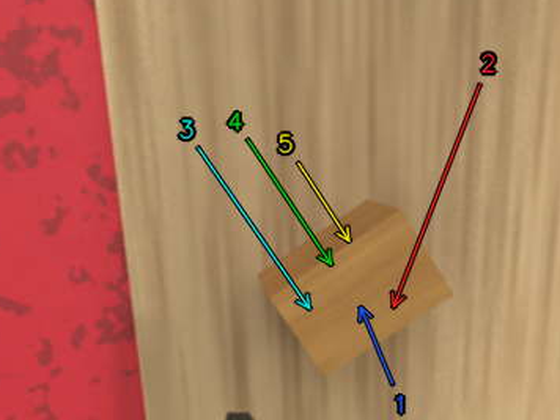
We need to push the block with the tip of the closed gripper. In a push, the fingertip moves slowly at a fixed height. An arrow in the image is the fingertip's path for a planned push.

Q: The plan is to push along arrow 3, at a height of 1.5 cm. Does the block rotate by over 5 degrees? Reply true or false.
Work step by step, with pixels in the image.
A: The push goes from (198, 147) to (309, 308).
In the image, it goes mostly down.
The center of mass is at (347, 284).
The push's line passes left of the center of mass.
Pushing down, left of the center of mass, turns it counterclockwise.
Answer: true
